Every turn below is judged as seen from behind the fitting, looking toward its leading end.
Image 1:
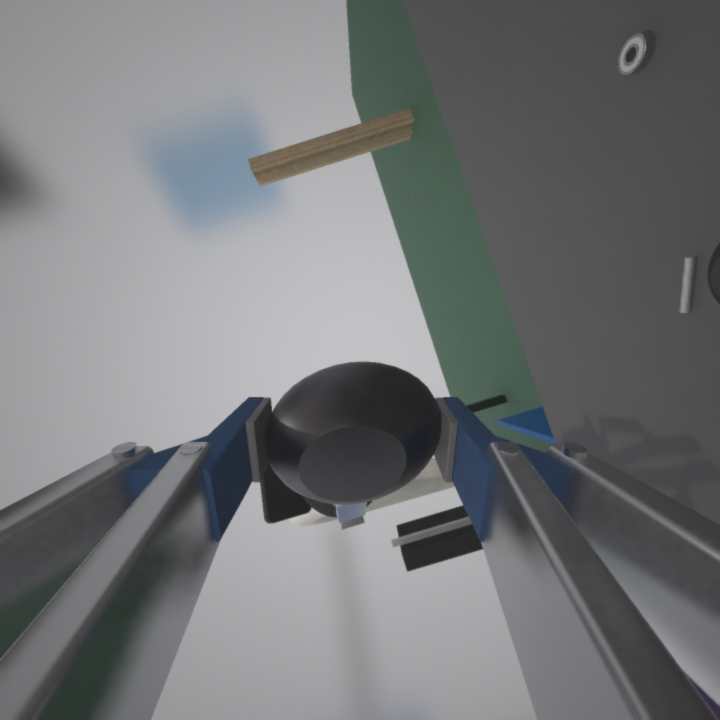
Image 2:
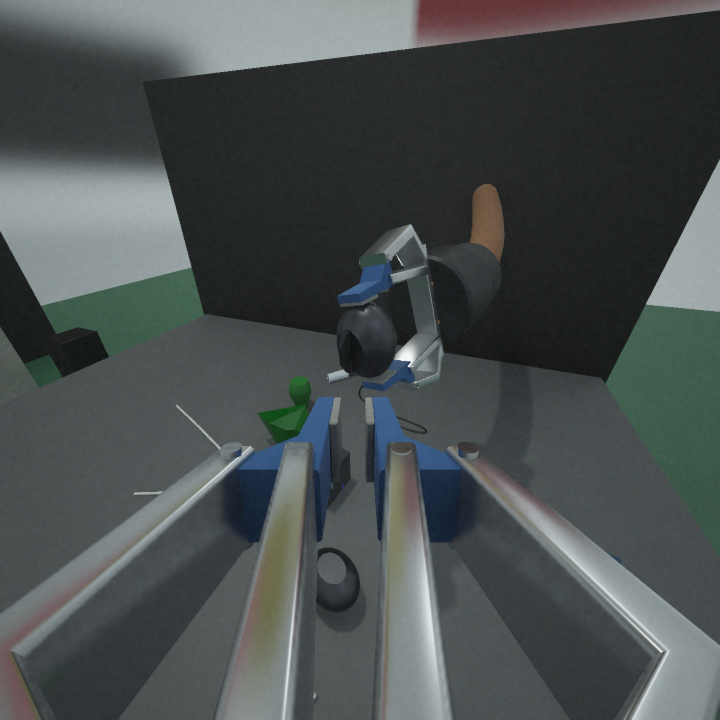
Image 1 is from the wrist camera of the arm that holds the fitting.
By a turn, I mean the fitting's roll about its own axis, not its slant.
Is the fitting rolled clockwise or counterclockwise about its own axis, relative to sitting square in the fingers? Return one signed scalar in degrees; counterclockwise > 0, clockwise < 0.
15
